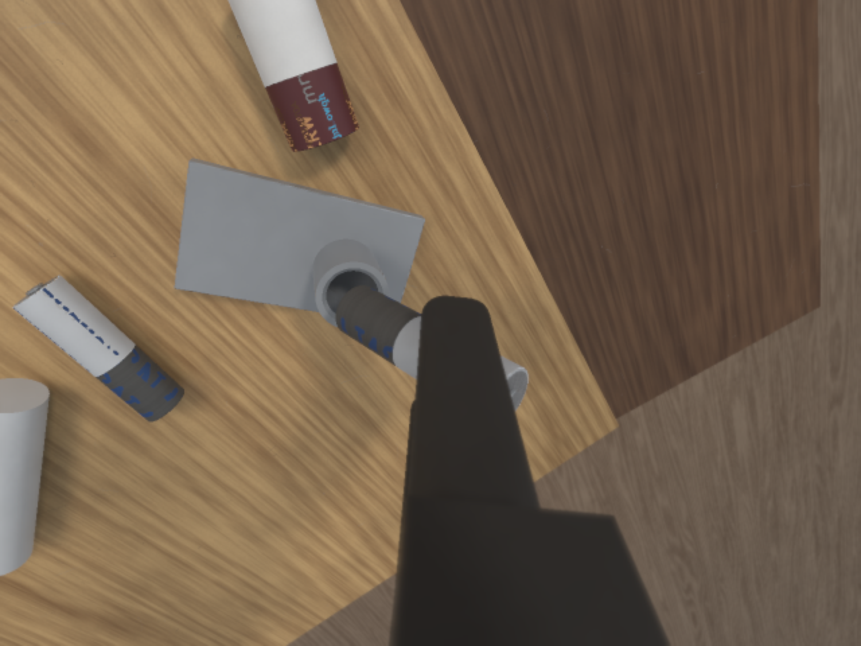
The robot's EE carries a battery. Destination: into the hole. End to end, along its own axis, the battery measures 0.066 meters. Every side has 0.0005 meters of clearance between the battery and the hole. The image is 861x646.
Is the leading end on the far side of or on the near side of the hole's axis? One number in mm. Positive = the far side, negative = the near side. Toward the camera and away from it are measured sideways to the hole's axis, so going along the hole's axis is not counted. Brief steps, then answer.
Leading end at (356, 309), hole at (353, 296)
Gap along the axis ≈ 10.8 mm
Pushed straight in, it lands at (352, 297)
Its miss has a component of 0.5 px to the far side
Scale that way ≈ 2.49 px/mm
Offset = 0.5 / 2.49 = 0.2 mm
=> 0.2

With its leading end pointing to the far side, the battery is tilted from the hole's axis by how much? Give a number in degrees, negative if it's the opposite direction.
-12

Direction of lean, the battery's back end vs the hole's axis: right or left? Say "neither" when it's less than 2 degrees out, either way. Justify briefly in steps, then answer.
Leading end at (356, 309)
50 mm back along its center line: (466, 373)
If it were straight, that would be at (379, 389)
The difference has a component of 92.5 px right
At about 3.66 px/mm, that's 92.5 / 3.66 = 25.3 mm
Its back end leans asin(25.3 / 50) = 30° that way, so its leading end points left
=> right
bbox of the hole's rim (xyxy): [326, 272, 378, 320]
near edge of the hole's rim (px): (346, 273)
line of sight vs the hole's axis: 24 degrees
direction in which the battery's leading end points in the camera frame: [-0.72, -0.37, 0.58]
